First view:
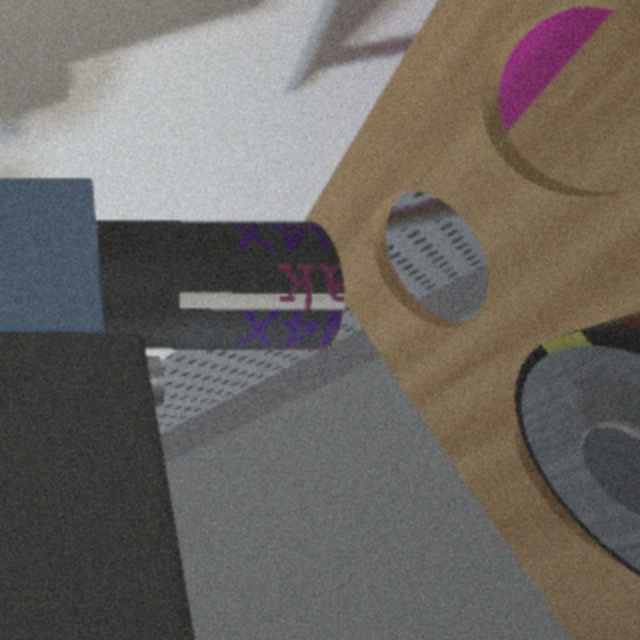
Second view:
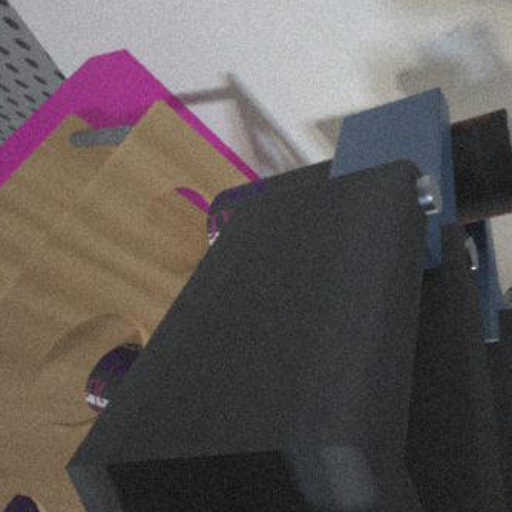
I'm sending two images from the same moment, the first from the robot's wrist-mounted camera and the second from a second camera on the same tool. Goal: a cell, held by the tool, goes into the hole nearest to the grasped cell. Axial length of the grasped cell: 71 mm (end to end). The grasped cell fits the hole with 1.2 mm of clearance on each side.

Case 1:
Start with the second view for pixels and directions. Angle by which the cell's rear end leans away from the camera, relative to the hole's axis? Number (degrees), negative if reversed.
+6.9
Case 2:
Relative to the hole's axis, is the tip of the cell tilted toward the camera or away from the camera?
toward
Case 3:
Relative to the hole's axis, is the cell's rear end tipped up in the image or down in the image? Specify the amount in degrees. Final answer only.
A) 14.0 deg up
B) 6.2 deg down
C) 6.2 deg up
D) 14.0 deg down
A
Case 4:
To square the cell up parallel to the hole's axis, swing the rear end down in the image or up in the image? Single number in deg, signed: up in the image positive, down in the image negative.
-14.0
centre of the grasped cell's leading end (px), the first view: [314, 284]
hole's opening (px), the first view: [423, 257]
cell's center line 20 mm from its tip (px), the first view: [193, 283]
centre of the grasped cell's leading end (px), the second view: [238, 229]
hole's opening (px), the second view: [184, 230]
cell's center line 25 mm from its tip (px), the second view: [326, 207]
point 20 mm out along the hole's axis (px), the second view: [238, 232]
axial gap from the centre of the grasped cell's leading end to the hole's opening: 20.4 mm
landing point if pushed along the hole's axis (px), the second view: [184, 227]
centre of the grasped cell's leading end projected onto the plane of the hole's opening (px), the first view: [419, 257]
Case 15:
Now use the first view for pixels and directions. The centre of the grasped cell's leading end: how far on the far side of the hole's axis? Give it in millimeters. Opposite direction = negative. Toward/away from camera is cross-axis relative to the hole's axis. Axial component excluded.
+0.8
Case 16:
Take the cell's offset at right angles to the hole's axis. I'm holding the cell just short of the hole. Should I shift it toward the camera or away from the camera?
I should shift it toward the camera.
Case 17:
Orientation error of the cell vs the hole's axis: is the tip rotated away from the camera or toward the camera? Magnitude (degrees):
toward, 6.6 deg
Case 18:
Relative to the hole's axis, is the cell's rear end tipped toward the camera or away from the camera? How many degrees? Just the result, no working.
away, 6.6 deg
